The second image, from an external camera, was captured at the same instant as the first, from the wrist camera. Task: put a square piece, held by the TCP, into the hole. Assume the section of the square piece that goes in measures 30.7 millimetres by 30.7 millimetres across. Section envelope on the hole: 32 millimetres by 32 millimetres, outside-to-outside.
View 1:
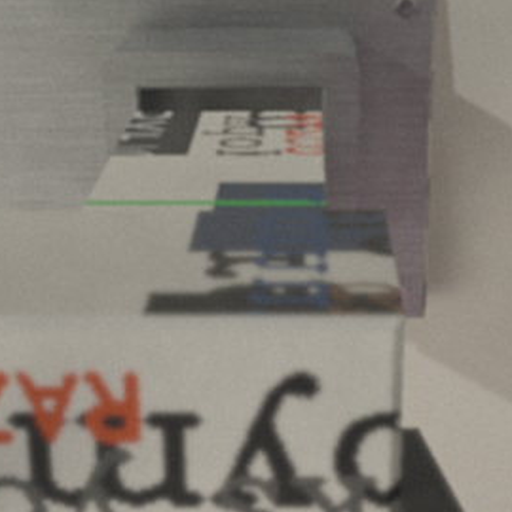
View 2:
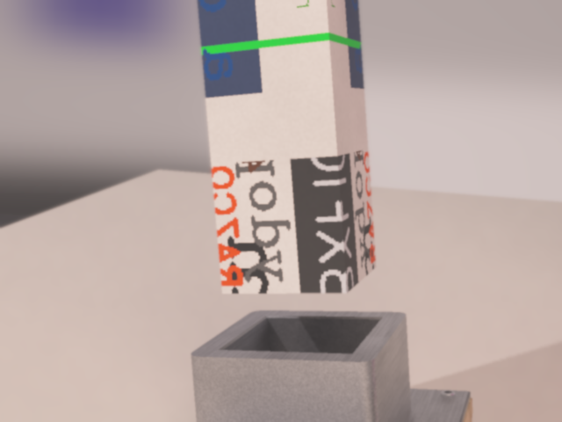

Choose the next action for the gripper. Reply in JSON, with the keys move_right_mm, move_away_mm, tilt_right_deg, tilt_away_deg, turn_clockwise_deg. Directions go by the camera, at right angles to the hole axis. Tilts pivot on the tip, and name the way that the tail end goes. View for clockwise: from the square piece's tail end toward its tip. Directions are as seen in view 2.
{"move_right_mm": -0.4, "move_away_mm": 0.0, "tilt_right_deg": 0, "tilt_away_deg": 0, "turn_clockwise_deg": 0}
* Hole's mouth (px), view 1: (232, 180)
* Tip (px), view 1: (230, 202)
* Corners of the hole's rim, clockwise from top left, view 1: (138, 89), (323, 89), (322, 265), (147, 265)
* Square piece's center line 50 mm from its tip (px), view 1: (211, 298)
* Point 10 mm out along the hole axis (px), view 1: (230, 194)
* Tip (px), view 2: (302, 279)
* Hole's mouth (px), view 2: (304, 332)
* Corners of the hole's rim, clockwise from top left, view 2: (220, 349), (266, 315), (380, 317), (350, 353)
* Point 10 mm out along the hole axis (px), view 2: (302, 293)
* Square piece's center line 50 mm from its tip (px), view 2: (287, 77)
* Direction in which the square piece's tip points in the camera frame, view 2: [0.08, 0.99, 0.10]
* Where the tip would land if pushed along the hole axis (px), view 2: (306, 332)
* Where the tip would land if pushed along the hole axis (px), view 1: (233, 182)
